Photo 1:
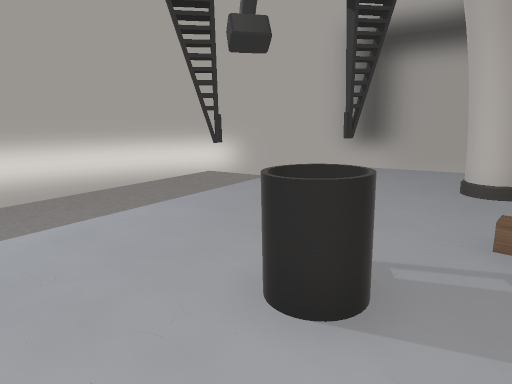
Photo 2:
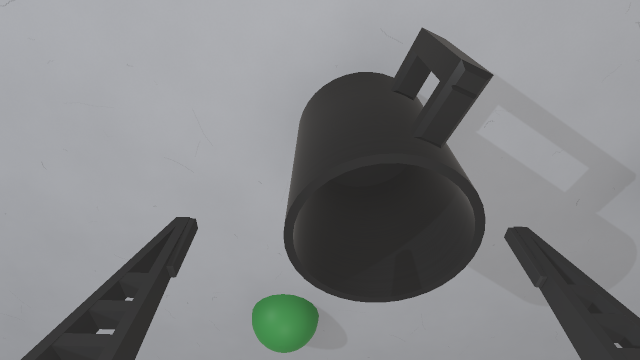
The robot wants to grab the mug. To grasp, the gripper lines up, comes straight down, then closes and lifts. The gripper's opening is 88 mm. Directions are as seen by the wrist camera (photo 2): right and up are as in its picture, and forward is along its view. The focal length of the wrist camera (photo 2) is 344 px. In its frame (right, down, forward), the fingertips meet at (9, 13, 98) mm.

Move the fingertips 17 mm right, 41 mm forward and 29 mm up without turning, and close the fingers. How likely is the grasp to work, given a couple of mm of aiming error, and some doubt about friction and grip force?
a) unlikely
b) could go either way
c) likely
c

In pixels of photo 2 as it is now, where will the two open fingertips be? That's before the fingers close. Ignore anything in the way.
(275, 139) and (493, 145)

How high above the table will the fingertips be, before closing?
54 mm

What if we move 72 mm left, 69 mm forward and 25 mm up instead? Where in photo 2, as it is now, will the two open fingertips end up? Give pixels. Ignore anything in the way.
(100, 152) and (281, 158)

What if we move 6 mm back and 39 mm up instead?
(190, 78) and (516, 88)

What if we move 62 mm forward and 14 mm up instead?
(244, 175) and (434, 181)
